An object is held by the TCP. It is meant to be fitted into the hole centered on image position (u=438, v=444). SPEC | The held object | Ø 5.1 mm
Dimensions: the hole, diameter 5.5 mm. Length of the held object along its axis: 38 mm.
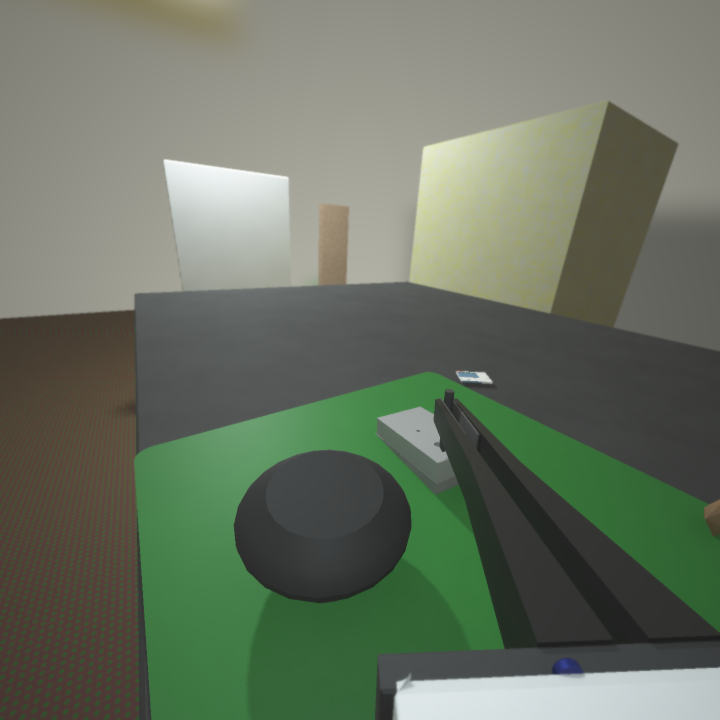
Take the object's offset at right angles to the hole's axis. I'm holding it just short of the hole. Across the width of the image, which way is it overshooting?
To the right.
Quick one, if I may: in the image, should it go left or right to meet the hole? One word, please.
left
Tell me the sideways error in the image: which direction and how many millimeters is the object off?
Right, 3.0 mm
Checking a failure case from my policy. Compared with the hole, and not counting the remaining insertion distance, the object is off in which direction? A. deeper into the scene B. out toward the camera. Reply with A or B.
B
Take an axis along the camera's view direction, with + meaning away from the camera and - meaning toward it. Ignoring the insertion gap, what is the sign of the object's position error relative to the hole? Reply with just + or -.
-
